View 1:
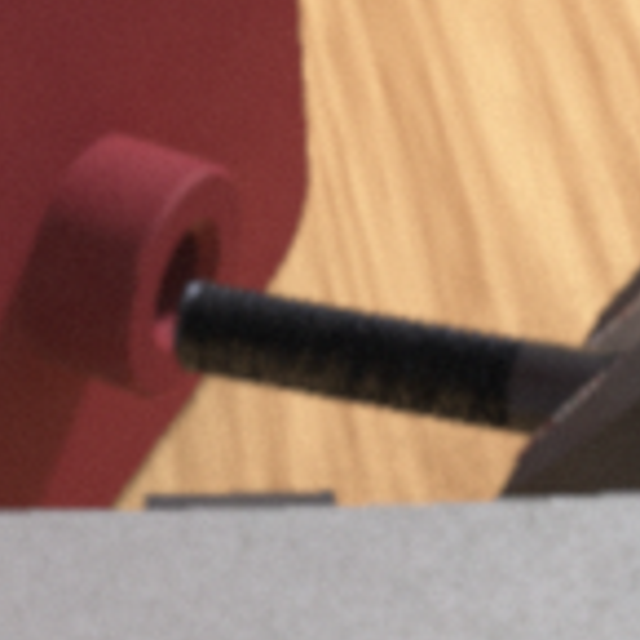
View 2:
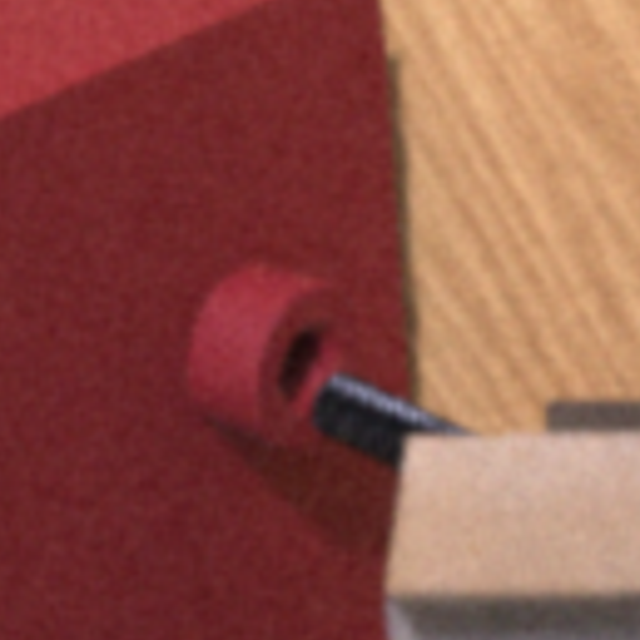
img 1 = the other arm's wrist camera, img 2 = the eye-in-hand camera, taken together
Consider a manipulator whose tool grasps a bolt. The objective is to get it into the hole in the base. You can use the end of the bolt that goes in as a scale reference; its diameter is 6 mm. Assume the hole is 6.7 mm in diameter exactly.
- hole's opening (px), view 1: [187, 284]
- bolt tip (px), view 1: [194, 326]
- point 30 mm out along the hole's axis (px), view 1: [625, 430]
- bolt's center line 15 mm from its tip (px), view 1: [408, 365]
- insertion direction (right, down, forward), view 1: [-0.87, -0.25, 0.43]
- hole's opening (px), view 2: [310, 368]
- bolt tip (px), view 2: [333, 403]
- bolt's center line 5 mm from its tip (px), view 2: [372, 421]
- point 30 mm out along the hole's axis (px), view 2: [613, 460]
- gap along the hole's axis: 2.2 mm
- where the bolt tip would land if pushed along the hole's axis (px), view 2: [313, 397]
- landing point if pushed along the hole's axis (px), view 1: [164, 315]

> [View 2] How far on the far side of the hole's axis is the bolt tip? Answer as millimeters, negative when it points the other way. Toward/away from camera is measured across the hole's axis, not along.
+1.9

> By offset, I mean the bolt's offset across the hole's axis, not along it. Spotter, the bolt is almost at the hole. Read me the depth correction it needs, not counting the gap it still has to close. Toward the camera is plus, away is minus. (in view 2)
+1.9 mm

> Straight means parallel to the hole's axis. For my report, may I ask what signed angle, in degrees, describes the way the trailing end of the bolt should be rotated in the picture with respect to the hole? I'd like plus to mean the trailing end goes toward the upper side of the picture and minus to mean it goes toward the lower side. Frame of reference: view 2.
+5°

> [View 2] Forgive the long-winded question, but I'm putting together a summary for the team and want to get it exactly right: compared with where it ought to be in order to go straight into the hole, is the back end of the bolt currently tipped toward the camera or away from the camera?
Toward

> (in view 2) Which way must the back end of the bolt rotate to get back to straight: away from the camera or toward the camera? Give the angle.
Away from the camera, 9°

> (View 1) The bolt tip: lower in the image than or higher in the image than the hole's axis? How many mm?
2.4 mm lower

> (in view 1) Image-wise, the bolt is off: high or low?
Low
